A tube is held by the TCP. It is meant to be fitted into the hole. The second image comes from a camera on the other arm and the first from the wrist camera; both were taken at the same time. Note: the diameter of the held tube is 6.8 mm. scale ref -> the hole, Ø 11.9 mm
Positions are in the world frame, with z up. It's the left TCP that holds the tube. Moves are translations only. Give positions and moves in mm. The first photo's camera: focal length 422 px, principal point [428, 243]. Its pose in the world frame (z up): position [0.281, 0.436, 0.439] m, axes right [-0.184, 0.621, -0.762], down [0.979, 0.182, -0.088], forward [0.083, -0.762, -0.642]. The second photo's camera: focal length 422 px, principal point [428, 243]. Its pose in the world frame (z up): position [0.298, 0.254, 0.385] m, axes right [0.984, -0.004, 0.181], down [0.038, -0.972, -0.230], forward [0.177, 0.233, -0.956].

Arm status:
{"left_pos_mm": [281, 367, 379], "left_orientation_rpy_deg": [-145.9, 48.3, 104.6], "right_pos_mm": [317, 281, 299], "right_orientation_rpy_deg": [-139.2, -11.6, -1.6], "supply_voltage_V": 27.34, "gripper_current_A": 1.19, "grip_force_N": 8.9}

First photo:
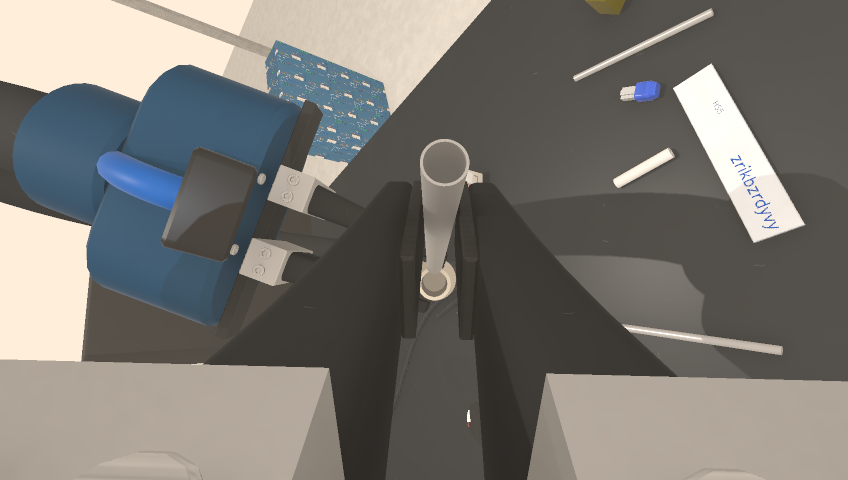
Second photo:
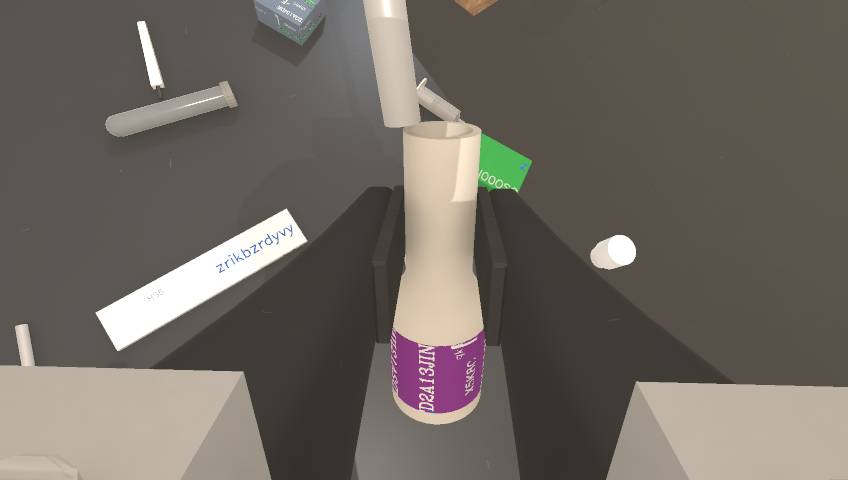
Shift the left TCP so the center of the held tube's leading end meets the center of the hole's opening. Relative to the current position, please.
[8, 0, -2]
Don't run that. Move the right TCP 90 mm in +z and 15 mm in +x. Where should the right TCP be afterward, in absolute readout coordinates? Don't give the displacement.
[332, 281, 389]
